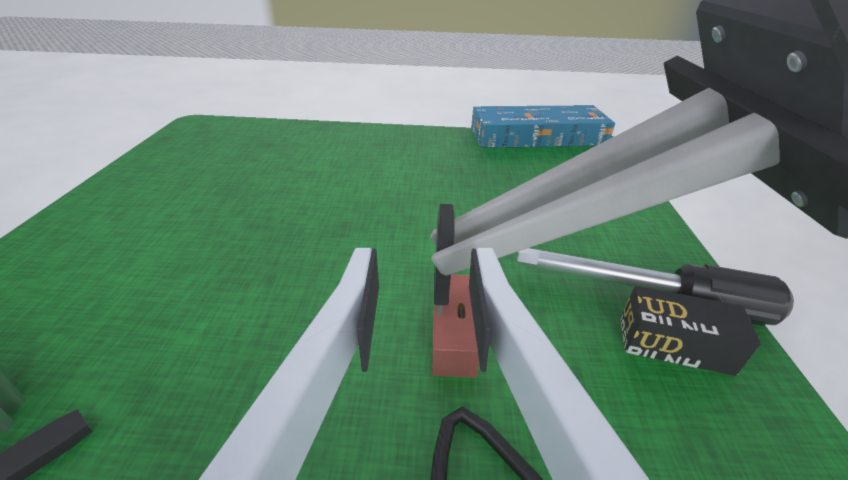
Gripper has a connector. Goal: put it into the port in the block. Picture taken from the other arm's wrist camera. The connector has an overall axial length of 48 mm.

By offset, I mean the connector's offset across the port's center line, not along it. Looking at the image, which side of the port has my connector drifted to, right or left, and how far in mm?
Left, 9.0 mm
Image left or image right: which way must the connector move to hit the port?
Image right
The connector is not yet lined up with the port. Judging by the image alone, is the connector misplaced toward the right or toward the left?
Toward the left
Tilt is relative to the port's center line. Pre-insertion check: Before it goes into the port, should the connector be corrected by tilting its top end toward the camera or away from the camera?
Its top end should be tilted 4° toward the camera.
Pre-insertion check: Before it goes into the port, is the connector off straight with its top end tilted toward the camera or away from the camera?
Its top end is tilted 4° away from the camera.
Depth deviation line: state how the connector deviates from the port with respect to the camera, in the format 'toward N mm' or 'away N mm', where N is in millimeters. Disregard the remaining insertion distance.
toward 1.1 mm
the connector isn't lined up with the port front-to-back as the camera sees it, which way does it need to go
back, away from the camera
